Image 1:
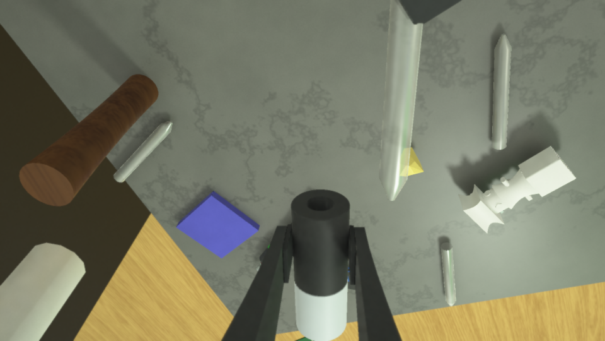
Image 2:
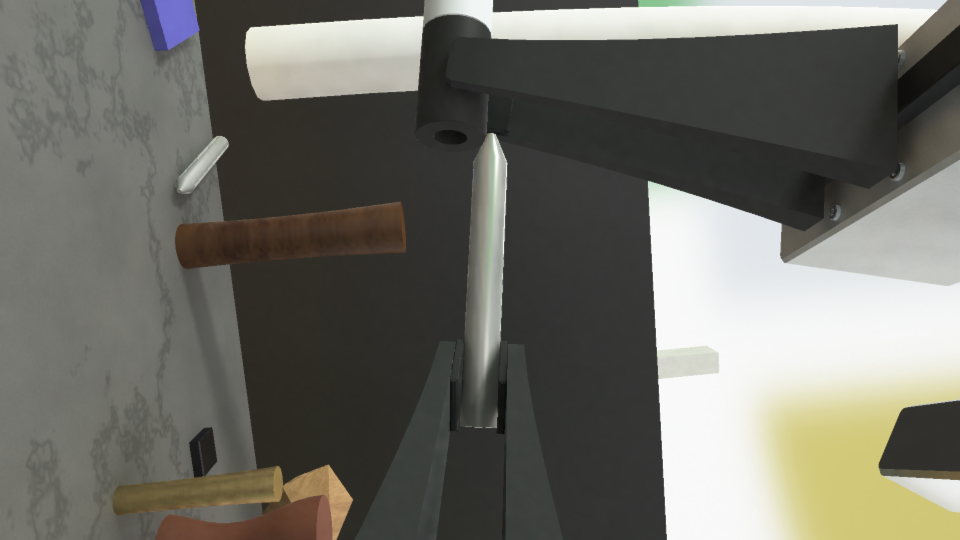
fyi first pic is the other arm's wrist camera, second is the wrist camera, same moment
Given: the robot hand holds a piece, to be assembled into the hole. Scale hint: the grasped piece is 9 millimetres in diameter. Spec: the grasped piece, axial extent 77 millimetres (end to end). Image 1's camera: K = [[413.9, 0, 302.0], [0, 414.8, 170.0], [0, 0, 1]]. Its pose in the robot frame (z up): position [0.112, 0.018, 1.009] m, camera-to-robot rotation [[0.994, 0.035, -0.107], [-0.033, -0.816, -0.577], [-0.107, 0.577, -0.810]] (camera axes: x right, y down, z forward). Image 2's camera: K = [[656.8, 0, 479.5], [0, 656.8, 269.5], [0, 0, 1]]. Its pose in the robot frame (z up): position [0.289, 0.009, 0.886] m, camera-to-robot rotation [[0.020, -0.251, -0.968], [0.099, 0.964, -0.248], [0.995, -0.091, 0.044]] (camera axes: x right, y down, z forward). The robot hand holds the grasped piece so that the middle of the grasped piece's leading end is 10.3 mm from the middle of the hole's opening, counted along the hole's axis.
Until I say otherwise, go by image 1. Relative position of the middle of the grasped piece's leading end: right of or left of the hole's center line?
Right
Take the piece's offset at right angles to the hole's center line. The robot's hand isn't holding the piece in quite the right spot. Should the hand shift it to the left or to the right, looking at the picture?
It should shift it to the left.
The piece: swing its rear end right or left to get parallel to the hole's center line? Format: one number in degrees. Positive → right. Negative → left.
0
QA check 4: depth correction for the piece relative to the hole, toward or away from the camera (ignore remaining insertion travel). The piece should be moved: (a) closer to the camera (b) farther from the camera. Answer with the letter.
b
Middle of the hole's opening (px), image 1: (320, 203)
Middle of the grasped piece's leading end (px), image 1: (391, 199)
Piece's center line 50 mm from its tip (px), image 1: (404, 43)
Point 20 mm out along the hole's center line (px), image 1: (319, 155)
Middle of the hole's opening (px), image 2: (450, 137)
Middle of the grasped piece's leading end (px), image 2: (491, 134)
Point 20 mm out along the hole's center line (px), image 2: (446, 198)
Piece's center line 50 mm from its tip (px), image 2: (483, 318)
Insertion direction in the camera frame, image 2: [0.05, -0.97, 0.24]
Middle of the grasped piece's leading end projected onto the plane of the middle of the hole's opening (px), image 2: (493, 100)
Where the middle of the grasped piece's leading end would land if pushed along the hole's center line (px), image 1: (389, 224)
